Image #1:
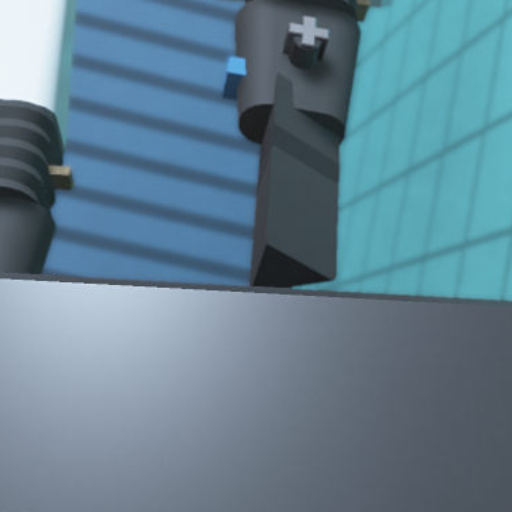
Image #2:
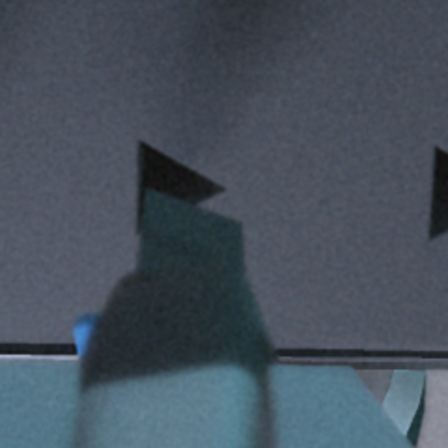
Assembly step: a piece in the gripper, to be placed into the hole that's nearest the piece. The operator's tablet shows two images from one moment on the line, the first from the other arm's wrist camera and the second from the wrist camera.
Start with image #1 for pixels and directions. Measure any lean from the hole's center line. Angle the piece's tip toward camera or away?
away
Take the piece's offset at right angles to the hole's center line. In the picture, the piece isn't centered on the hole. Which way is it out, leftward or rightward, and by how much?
Rightward, 1.5 mm
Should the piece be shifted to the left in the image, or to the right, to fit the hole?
It should be shifted to the left.
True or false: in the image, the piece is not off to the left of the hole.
True
